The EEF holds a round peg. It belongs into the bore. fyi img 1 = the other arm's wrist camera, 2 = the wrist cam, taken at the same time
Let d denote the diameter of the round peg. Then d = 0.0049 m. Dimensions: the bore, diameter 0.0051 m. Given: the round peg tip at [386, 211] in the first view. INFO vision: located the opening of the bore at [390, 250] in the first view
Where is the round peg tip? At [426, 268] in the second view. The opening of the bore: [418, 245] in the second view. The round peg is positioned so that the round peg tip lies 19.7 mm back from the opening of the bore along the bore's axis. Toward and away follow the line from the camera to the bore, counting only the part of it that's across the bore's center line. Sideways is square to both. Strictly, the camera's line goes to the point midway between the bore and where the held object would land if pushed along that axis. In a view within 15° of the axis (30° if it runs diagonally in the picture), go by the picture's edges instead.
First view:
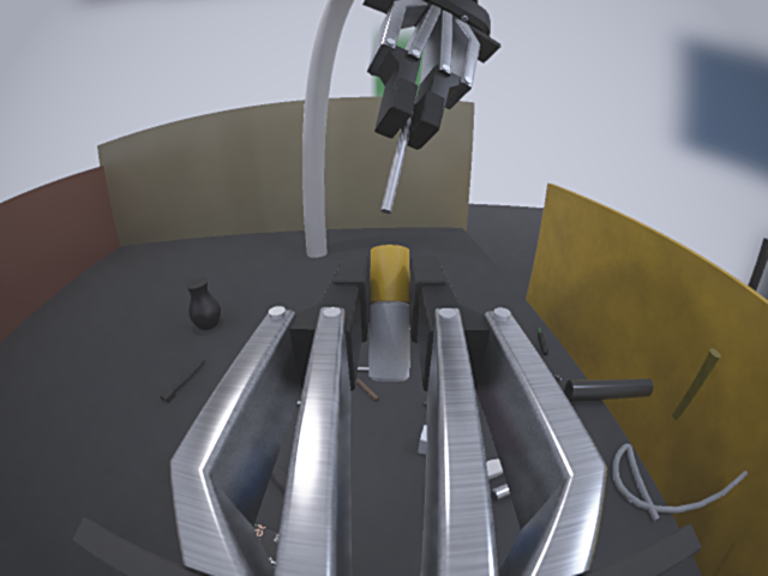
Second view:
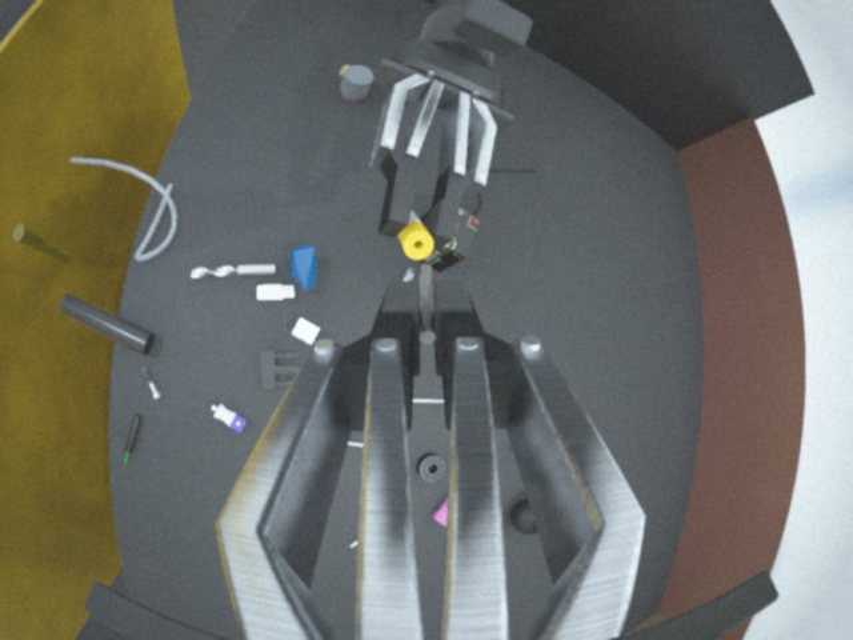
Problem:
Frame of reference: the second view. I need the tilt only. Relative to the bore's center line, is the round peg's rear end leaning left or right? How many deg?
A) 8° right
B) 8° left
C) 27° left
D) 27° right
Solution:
B

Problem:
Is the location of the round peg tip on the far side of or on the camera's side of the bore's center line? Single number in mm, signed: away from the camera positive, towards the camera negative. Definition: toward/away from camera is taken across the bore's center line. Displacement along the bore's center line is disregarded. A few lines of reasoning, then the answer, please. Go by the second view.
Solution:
The second view: tip at [426, 268], bore at [418, 245]
The first view: tip at [386, 211], bore at [390, 250]
Let g be the gap along the axis, d the offset away from the second view's camera, and s the offset to the right in the second view
s ≈ -2.1 mm
In the second view it looks 11.5 mm out along the axis: 0.37 g + 0.93 d + 0.01 s = 11.5
In the first view it looks 17.5 mm out along the axis: 0.96 g - 0.2 d + 0.21 s = 17.5
Solving: g = 19.6 mm, d = 4.6 mm
So: 4.6

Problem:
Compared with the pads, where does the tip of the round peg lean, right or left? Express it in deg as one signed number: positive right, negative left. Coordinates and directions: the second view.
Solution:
0

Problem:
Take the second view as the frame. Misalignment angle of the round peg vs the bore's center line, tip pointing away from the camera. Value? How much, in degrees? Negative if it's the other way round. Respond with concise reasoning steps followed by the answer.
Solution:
Tip at [426, 268]
50 mm back along its center line: [426, 315]
If it were straight, that would be at [453, 322]
The difference has a component of 16.9 px towards the camera
At about 2.32 px/mm, that's 16.9 / 2.32 = 7.3 mm
Its rear end leans asin(7.3 / 50) = 8° that way, so its tip points away from the camera
So: 8

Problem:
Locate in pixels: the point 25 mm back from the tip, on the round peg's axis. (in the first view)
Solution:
[397, 165]

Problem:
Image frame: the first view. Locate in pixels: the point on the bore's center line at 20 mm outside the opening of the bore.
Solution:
[390, 206]

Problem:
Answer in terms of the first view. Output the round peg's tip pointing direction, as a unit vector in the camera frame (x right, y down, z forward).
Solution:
[-0.21, 0.96, -0.18]

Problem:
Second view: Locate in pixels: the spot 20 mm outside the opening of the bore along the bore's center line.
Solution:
[426, 259]

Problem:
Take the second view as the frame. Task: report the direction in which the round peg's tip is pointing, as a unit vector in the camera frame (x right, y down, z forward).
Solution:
[-0.01, -0.46, 0.89]

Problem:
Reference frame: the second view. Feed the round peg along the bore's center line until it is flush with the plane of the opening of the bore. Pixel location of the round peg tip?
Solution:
[418, 254]

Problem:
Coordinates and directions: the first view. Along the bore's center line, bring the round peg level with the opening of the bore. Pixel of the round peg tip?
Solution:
[385, 254]
